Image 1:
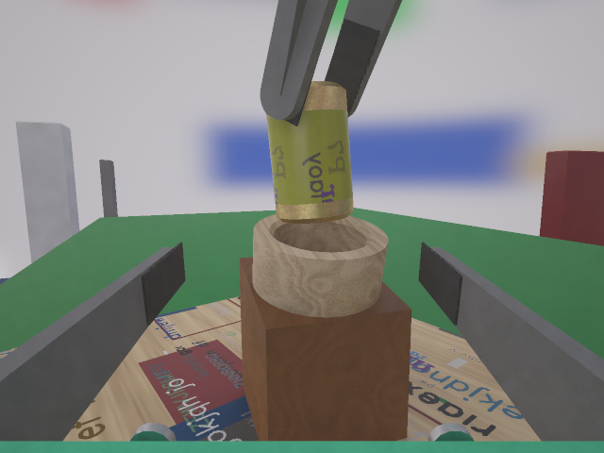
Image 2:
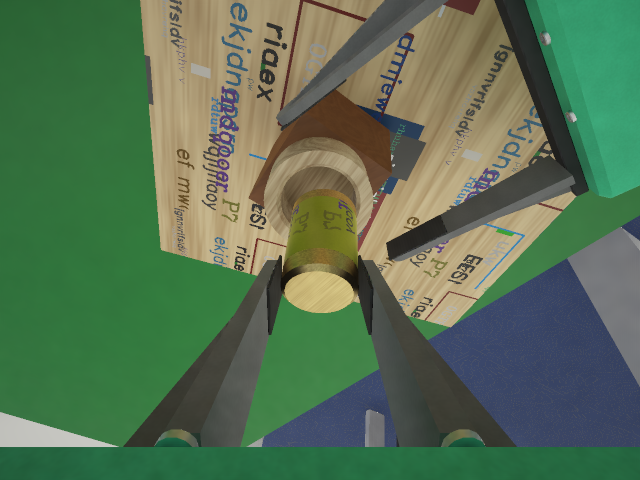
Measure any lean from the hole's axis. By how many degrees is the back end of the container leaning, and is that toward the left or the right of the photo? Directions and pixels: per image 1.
9°, toward the left.
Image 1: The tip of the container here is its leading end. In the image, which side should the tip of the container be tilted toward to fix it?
Left
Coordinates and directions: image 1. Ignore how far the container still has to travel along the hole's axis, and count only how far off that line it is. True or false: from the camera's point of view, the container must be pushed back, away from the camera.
True
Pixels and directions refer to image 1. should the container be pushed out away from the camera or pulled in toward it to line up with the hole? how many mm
pushed out away from the camera, 1.8 mm
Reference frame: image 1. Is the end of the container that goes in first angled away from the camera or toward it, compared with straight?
toward
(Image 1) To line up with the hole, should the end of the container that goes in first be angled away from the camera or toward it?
away
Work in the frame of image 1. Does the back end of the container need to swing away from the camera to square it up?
No
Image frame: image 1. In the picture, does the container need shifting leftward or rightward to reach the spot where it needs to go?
It needs shifting rightward.
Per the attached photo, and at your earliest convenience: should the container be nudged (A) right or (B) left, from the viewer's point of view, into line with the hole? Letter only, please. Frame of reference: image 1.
A
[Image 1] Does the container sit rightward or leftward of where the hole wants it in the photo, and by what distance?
Leftward, 2.5 mm
